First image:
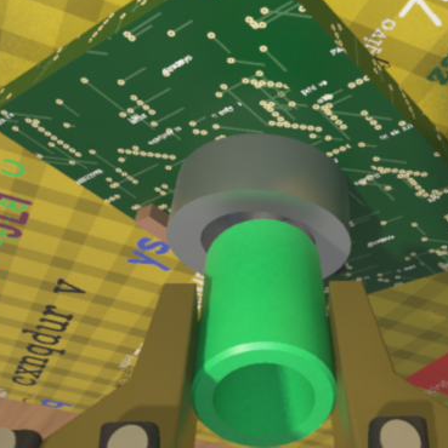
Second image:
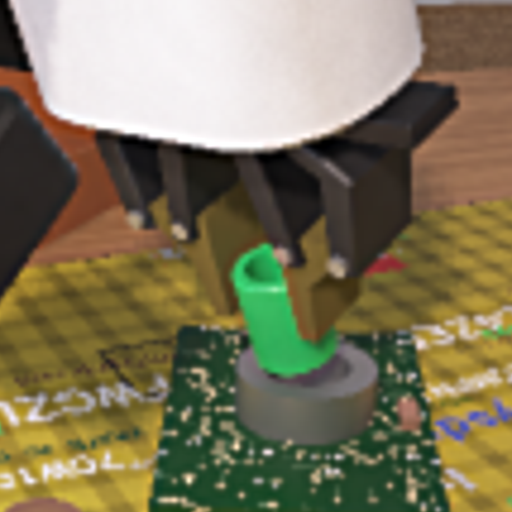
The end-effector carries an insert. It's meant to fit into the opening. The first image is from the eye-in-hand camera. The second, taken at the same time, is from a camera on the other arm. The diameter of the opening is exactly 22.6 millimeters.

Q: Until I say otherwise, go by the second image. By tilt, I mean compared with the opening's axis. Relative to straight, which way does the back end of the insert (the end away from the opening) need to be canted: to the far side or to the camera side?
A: Far side
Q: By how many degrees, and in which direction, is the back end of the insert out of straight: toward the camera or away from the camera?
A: 13°, toward the camera
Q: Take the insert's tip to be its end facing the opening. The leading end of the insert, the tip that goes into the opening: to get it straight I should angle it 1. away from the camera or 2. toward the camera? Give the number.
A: 2
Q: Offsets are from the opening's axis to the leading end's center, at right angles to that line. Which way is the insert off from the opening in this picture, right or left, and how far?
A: Left, 2.8 mm
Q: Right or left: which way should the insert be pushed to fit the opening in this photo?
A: It should be pushed to the right.
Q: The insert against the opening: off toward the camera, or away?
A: toward the camera
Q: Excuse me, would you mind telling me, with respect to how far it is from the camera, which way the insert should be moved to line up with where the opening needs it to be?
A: Farther from the camera
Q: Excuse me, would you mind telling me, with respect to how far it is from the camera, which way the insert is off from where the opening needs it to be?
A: Too near the camera
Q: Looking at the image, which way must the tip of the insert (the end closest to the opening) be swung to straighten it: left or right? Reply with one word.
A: left
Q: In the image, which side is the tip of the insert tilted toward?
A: Right
